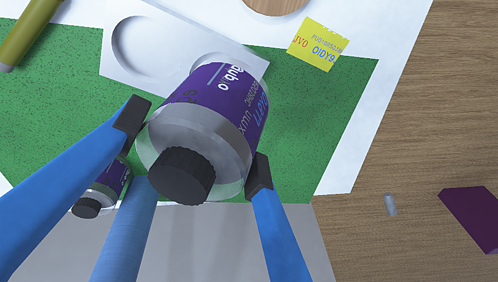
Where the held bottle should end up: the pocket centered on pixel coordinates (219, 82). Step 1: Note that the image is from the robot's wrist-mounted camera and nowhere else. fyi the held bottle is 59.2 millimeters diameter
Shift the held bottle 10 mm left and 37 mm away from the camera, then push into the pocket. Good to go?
No. Tilt the held bottle's back end 17.7 degrees right and 3.9 degrees towards the camera, pivoting on its leading end. Then make that move, and slide it straight in.
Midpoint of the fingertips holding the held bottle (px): (203, 138)
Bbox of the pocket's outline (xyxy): [189, 51, 249, 107]
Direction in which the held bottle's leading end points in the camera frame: [0.24, -0.65, 0.72]
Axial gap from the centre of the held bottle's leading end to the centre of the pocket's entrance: 96 mm
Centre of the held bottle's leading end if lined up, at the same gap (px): (216, 136)
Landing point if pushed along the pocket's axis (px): (229, 49)
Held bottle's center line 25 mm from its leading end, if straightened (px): (230, 116)
